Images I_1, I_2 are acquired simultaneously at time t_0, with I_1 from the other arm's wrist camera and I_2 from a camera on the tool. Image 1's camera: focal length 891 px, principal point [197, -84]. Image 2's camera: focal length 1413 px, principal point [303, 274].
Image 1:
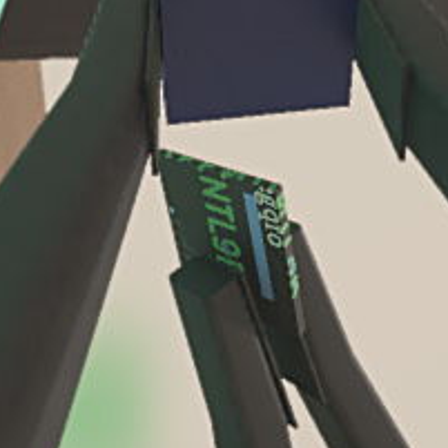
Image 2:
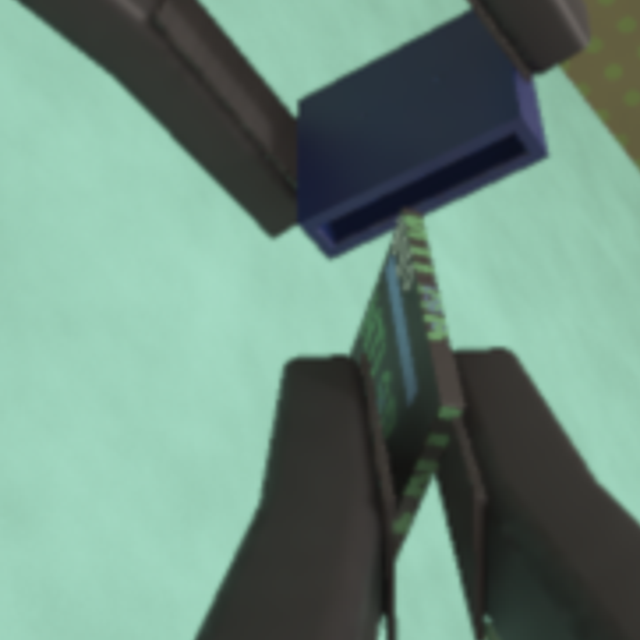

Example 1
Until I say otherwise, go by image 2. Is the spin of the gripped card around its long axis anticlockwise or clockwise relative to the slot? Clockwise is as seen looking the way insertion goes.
Anticlockwise
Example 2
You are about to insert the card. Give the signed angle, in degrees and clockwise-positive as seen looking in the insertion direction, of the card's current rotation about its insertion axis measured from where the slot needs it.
-41°
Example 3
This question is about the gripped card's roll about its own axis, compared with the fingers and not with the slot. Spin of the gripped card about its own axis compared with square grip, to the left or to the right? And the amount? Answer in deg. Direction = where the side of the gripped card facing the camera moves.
Right, 18°
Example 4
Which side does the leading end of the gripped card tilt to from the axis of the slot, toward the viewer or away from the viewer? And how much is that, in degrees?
Away, 10°
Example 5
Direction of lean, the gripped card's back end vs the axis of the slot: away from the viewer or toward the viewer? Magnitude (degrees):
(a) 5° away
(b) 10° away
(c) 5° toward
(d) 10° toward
d
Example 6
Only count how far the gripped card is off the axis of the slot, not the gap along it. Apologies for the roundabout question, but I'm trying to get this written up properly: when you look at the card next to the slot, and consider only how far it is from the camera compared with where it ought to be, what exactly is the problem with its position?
It's too far from the camera
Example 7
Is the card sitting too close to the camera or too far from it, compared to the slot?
Too far
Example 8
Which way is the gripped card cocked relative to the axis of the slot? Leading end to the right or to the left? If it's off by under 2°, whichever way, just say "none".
Left
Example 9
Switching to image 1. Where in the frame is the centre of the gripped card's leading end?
[215, 168]
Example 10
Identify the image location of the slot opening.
[255, 101]
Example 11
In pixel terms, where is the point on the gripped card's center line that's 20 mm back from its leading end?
[233, 259]
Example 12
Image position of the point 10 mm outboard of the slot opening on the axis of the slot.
[254, 147]
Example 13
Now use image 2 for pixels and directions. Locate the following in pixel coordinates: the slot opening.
[420, 192]
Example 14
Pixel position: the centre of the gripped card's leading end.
[377, 302]
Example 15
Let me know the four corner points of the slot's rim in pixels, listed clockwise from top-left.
[318, 228], [514, 133], [528, 153], [333, 246]
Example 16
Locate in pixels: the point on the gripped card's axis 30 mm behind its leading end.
[406, 493]
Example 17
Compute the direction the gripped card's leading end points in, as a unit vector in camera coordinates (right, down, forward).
[-0.04, -0.55, 0.83]
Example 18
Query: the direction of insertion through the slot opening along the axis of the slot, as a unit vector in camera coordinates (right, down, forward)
[0.00, -0.69, 0.72]
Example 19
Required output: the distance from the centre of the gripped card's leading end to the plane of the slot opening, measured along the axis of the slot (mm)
13.9 mm
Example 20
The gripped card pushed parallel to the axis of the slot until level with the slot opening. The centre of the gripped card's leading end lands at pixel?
[372, 217]
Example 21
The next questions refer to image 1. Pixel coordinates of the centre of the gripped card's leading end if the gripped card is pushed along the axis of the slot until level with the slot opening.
[214, 104]
